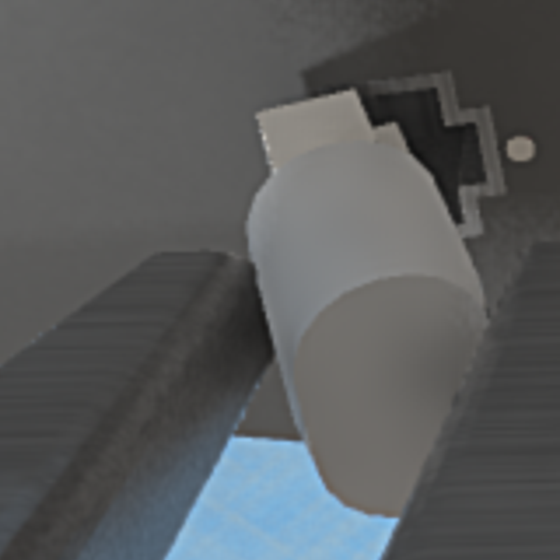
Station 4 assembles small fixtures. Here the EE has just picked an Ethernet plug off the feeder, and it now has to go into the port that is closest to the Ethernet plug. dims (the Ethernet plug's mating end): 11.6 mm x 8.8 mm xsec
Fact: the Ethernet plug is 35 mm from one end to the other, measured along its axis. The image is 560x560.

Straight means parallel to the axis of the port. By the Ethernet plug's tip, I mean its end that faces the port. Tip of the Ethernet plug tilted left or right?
Left
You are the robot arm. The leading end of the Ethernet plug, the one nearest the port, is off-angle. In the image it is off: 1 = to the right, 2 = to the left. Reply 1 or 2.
2
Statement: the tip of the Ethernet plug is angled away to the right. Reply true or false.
false
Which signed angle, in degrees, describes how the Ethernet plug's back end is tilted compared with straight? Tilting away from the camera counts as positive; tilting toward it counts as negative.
-9°
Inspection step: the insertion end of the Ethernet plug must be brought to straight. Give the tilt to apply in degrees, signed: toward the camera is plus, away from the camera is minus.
9°
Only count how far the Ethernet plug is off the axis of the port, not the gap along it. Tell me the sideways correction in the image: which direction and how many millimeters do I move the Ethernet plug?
Right, 5 mm
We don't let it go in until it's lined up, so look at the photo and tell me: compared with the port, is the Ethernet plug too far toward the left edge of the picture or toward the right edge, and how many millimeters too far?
Toward the left edge, 5 mm
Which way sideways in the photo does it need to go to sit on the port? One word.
right
